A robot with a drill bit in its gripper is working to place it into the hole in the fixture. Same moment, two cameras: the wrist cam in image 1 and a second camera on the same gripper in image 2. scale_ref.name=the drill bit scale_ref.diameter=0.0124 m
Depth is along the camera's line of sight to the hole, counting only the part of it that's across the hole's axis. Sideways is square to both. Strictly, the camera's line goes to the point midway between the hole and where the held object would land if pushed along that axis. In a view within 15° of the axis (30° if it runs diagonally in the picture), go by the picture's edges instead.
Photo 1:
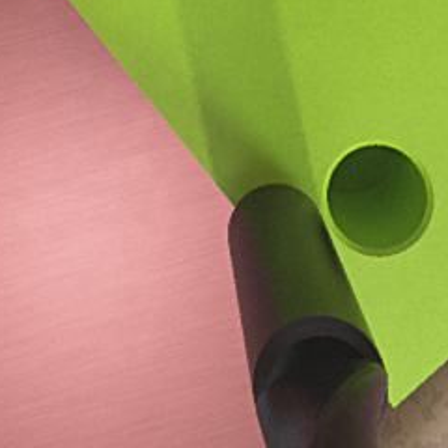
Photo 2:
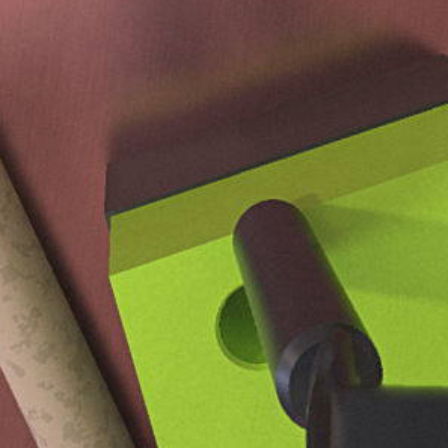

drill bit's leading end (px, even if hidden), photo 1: (275, 231)
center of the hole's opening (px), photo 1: (378, 198)
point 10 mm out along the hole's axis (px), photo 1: (394, 225)
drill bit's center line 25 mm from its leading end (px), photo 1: (299, 314)
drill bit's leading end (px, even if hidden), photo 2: (270, 236)
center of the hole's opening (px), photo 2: (260, 324)
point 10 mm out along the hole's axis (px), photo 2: (270, 357)
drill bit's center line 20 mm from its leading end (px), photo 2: (294, 294)
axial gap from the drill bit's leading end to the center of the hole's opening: 0.2 mm
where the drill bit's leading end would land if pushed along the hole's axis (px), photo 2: (270, 235)
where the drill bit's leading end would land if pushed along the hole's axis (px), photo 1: (275, 230)
